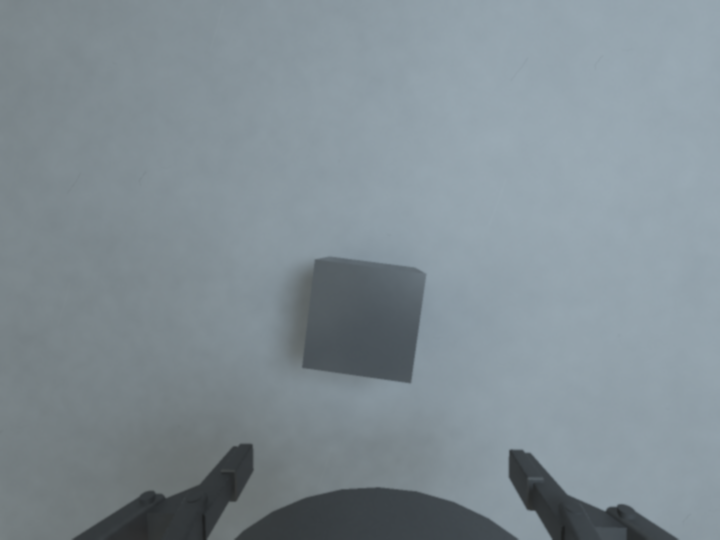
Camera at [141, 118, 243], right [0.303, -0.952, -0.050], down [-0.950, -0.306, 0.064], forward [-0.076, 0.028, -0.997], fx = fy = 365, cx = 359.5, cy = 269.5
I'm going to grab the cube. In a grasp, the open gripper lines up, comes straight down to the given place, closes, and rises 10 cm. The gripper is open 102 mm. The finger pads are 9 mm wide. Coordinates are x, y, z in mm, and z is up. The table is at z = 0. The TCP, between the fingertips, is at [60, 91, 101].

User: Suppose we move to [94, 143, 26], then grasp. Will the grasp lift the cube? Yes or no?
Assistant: No
